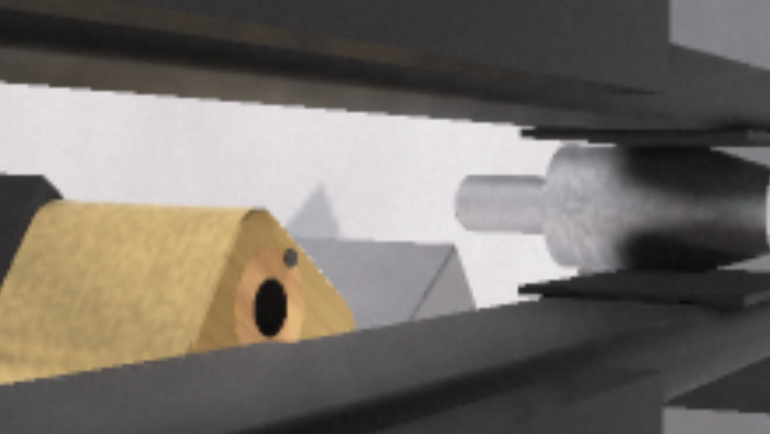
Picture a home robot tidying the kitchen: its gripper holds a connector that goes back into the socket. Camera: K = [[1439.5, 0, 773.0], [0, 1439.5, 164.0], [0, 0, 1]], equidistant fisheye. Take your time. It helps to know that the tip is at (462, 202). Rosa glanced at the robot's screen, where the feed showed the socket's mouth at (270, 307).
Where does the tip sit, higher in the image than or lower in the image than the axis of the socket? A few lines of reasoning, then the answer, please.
Tip at (462, 202), socket at (270, 307)
Gap along the axis ≈ 18.5 mm
Pushed straight in, it lands at (304, 198)
Its miss has a component of 111.5 px up in the image
Scale that way ≈ 9.99 px/mm
Offset = 111.5 / 9.99 = 11.2 mm
Answer: Higher
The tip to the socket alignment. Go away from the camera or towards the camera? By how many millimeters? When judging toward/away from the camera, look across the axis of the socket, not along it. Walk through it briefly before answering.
Tip at (462, 202), socket at (270, 307)
Gap along the axis ≈ 18.5 mm
Pushed straight in, it lands at (304, 198)
Its miss has a component of 28.8 px away from the camera
Scale that way ≈ 5.57 px/mm
Offset = 28.8 / 5.57 = 5.2 mm
Answer: 5.2 mm towards
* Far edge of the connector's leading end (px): (471, 203)
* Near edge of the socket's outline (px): (253, 307)
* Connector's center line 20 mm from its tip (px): (657, 208)
